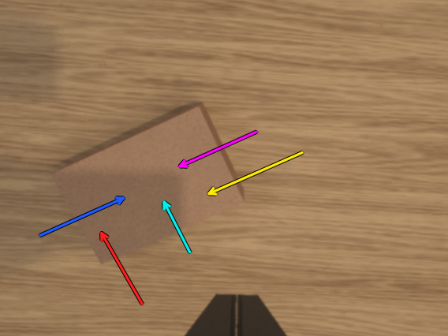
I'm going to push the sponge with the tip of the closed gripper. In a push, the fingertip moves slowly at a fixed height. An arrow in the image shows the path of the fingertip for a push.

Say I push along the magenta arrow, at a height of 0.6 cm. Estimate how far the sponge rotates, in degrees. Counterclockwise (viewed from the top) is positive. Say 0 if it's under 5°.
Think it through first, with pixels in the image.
The push goes from [256, 131] to [179, 166].
In the image, it goes mostly left.
The center of mass is at [152, 182]. Projected to the push's height, it's at [154, 178].
The push's line passes through the center of mass.
Pushing left, through the center of mass, slides it with almost no turn.
Answer: 0
